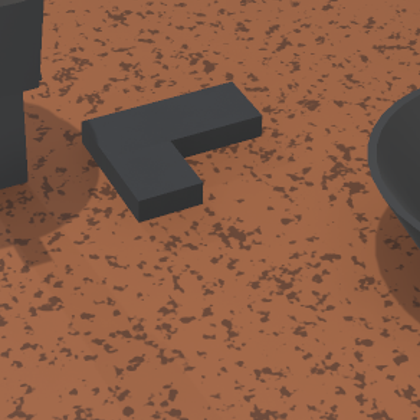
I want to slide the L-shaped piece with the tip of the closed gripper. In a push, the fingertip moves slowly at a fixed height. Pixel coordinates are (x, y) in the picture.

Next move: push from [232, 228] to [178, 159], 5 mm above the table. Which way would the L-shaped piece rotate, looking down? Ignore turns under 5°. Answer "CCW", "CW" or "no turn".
no turn

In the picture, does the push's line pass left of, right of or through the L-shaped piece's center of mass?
Through it

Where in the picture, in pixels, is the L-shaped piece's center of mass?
[166, 144]

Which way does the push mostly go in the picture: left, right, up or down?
up
